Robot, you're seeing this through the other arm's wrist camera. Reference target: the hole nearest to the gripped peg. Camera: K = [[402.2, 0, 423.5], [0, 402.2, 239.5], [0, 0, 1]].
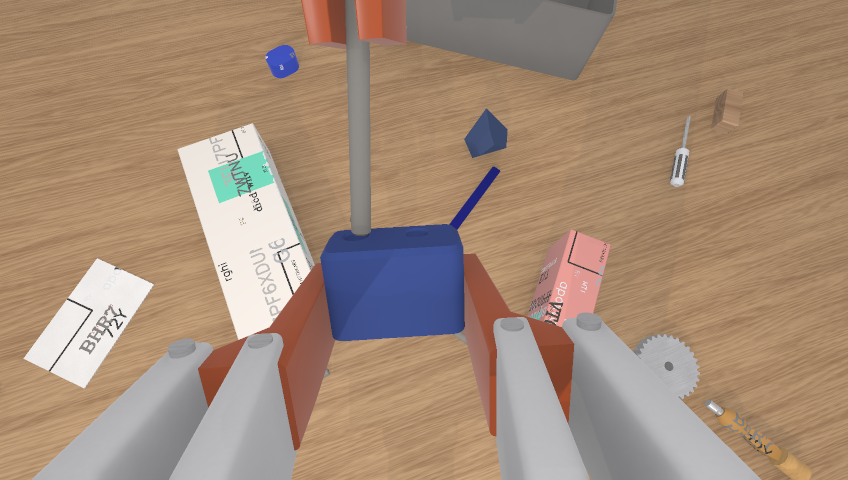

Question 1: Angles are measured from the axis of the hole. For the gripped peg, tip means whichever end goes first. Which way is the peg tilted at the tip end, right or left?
Left
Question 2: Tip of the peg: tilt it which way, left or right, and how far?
5° to the right
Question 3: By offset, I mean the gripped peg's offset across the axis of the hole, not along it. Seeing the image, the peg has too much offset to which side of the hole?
The right
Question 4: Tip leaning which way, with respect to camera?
Away from the camera.
